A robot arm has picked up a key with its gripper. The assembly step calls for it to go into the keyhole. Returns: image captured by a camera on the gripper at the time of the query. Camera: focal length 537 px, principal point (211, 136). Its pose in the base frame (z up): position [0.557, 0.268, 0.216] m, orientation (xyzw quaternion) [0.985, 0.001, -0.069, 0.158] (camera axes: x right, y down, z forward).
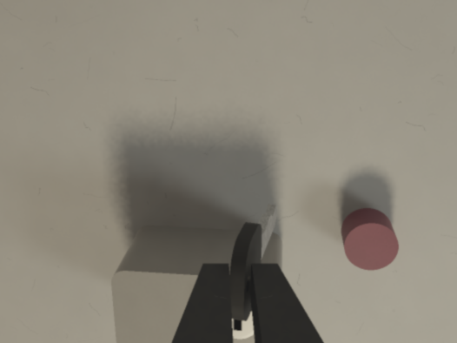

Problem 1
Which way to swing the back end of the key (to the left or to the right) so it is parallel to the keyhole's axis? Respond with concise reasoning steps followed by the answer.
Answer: Leading end at (273, 209)
30 mm back along its center line: (254, 253)
If it were straight, that would be at (269, 259)
The difference has a component of 16.6 px to the left
At about 3.81 px/mm, that's 16.6 / 3.81 = 4.4 mm
Its back end leans asin(4.4 / 30) = 8° that way, so its leading end points to the right
=> right

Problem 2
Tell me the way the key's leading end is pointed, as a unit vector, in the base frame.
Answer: [0.14, -0.05, -0.99]

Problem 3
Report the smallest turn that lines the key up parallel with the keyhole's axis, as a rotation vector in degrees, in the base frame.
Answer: [3, 8, 0]

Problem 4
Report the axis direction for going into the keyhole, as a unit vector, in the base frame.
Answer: [0.00, 0.00, -1.00]

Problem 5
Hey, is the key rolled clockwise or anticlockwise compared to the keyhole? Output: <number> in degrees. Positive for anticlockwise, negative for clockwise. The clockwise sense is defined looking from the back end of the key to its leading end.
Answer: -1

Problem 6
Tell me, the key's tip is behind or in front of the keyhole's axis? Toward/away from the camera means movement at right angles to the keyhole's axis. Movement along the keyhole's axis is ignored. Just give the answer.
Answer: in front

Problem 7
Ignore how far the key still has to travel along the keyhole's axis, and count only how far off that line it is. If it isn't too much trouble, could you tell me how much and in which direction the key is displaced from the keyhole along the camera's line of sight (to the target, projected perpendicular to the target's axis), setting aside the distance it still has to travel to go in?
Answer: 55.4 mm toward the camera

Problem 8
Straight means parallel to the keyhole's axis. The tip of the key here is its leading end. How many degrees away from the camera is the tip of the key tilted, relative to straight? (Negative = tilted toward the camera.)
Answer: 2°

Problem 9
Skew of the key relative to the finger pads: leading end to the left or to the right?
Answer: right

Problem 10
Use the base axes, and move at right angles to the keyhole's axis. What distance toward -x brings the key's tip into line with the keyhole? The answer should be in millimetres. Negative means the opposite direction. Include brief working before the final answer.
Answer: Move to the right ≈ -7.7 mm, along [1.00, -0.09, 0.00]
Move away from the viewer ≈ 55.4 mm, along [-0.09, -1.00, 0.00]
x: -7.7 × 1.0 + 55.4 × -0.09 = -12.7 mm
=> +12.7
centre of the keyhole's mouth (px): (237, 321)
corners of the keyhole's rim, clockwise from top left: (233, 311), (242, 311), (242, 330), (233, 330)
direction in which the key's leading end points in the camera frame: [0.27, -0.26, 0.93]
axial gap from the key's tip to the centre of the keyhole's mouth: 15.6 mm
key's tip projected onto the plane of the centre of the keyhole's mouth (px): (274, 189)
